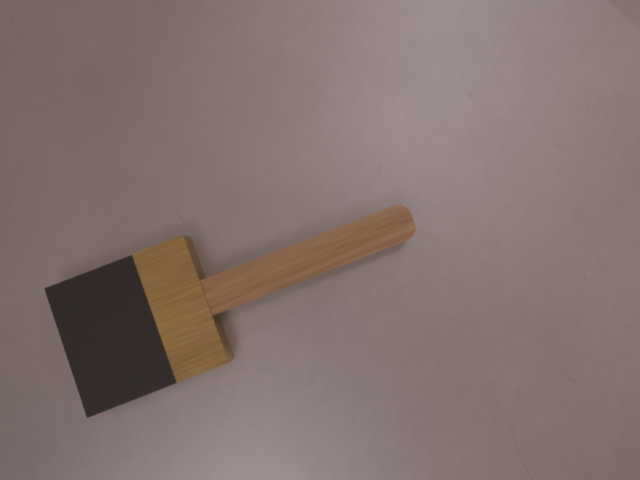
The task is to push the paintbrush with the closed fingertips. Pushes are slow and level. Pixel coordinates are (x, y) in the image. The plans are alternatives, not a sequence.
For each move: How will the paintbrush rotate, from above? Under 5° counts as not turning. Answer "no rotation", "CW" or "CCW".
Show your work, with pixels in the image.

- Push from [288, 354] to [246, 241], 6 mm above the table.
Center of mass: [198, 301]
Looking along the push, its line passes 32 mm right of the center of mass.
Pushing on the right turns it counterclockwise.
Answer: CCW

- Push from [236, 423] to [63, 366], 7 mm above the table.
Center of mass: [198, 301]
Looking along the push, its line passes 49 mm left of the center of mass.
Pushing on the left turns it clockwise.
Answer: CW
